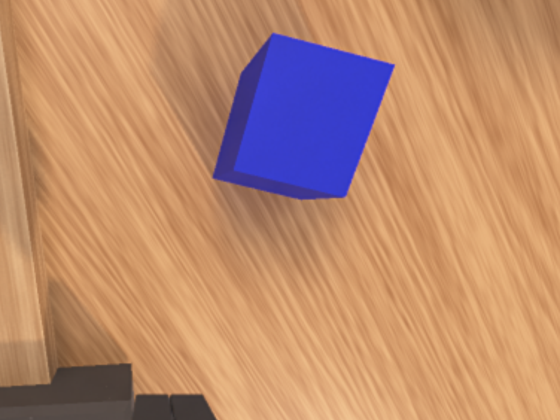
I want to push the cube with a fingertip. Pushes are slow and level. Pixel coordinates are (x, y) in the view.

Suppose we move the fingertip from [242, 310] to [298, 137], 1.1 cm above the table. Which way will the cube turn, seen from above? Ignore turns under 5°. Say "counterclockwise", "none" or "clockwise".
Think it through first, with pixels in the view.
In the view, it goes mostly up.
The center of mass is at [289, 130]. Projected to the push's height, it's at [281, 134].
The push's line passes right of the center of mass.
Pushing up, right of the center of mass, turns it counterclockwise.
Answer: counterclockwise
